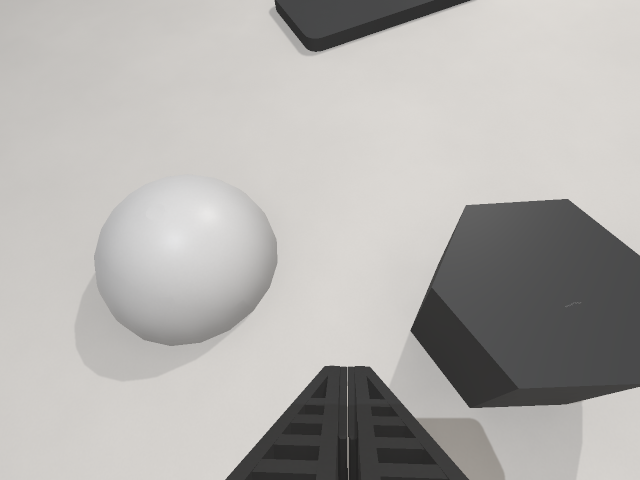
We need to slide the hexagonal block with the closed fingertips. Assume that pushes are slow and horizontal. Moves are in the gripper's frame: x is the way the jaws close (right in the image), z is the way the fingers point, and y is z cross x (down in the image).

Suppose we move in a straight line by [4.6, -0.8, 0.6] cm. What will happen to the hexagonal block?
It slides, and turns counterclockwise by about 15° (seen from above).
